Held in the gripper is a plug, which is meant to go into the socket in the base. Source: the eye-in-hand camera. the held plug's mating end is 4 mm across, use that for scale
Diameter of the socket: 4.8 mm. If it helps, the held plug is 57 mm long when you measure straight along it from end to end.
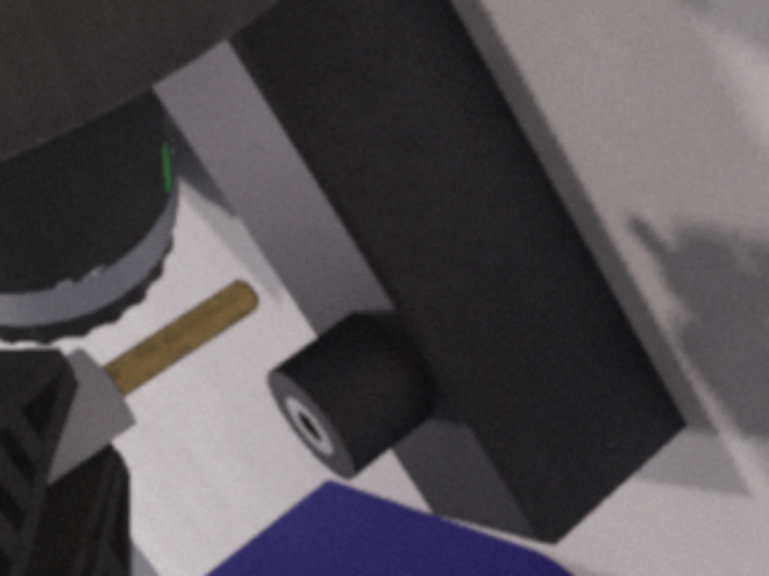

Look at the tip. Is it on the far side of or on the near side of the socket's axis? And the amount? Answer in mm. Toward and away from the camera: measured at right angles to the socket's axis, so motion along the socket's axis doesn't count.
20.0 mm to the near side
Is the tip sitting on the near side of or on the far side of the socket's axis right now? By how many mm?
20.0 mm to the near side
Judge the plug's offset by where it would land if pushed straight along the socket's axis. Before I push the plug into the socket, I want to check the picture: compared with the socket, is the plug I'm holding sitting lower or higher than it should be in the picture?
higher
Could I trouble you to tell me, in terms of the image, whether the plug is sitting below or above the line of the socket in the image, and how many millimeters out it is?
Above, 16.6 mm
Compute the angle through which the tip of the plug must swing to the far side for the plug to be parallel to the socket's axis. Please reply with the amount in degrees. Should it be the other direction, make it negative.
0.2
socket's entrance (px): [309, 426]
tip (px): [251, 291]
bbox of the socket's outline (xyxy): [297, 411, 321, 441]
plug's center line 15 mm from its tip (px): [132, 369]
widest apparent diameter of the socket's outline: 38 px
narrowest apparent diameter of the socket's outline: 9 px
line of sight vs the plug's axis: 74.4 degrees
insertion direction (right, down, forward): [0.71, -0.57, 0.42]
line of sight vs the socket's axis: 75.8 degrees
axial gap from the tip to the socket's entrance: 1.3 mm
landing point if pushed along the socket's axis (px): [260, 285]
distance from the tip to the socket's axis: 26.0 mm
